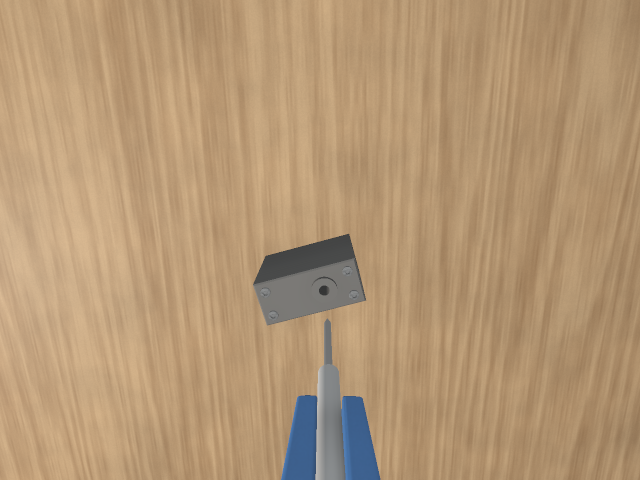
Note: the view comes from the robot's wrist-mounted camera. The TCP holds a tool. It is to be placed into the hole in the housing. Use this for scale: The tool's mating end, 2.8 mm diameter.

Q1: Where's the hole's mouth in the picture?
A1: [324, 290]

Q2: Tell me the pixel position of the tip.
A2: [327, 318]

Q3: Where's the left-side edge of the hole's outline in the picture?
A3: [318, 290]

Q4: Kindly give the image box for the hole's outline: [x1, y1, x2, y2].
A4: [318, 285, 329, 295]

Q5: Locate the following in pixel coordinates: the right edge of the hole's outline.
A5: [329, 290]

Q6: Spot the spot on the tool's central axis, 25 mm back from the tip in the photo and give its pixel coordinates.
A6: [328, 350]

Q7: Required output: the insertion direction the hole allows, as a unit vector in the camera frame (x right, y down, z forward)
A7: [0.01, -0.26, 0.96]

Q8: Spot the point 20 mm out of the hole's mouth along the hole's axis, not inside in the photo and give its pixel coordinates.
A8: [324, 307]

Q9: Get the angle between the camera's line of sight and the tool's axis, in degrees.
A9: 27 deg

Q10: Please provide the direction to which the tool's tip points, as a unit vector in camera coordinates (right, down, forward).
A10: [0.01, -0.26, 0.96]

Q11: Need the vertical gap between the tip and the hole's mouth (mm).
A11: 40 mm

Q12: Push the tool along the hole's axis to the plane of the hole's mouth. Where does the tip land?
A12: [326, 283]

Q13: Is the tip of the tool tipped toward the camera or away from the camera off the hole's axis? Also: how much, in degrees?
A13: 0 deg

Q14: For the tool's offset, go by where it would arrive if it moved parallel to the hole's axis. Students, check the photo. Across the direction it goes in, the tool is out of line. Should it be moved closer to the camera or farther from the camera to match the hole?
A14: Farther

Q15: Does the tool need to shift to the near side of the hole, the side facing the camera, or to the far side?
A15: far

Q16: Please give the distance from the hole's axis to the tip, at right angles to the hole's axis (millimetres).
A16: 4 mm
